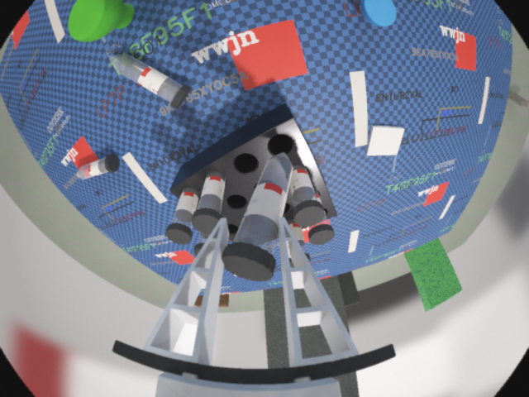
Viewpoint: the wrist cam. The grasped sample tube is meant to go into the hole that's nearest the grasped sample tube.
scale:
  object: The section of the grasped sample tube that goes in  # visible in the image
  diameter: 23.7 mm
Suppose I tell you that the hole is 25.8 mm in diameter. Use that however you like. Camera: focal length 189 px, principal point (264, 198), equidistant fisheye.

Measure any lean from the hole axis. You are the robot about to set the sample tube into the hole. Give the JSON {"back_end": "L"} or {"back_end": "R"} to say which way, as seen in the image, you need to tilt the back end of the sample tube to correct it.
{"back_end": "R"}
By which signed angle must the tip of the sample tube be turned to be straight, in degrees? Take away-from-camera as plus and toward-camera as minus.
-5°
